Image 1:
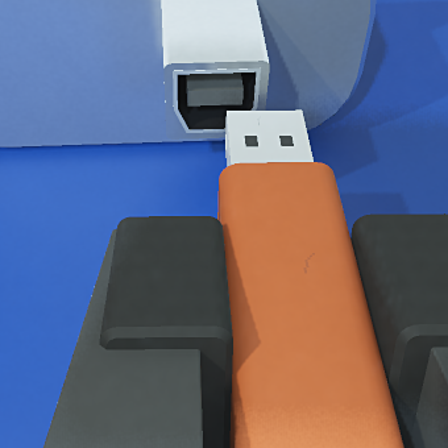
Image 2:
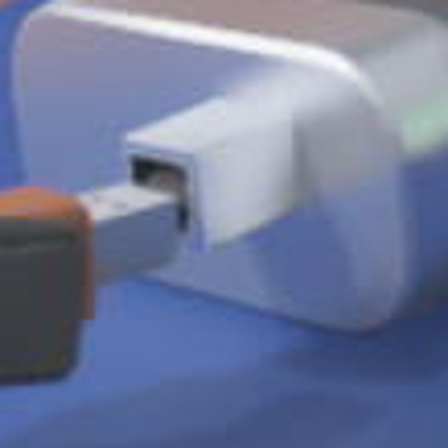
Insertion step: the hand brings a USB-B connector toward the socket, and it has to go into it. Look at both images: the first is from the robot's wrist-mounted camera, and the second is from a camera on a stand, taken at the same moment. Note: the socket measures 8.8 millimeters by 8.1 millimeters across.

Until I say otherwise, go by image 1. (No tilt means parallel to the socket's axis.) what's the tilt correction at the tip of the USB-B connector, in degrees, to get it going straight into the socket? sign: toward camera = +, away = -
+6°
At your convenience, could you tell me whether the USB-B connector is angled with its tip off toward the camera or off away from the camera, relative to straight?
Away
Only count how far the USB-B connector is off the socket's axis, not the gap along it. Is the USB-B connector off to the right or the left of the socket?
It's off to the right.
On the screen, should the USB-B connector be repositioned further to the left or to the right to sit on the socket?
It should be repositioned further to the left.
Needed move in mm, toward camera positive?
1.2 mm
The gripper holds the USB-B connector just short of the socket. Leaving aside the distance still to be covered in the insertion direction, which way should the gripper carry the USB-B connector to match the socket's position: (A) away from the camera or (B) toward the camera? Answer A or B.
B
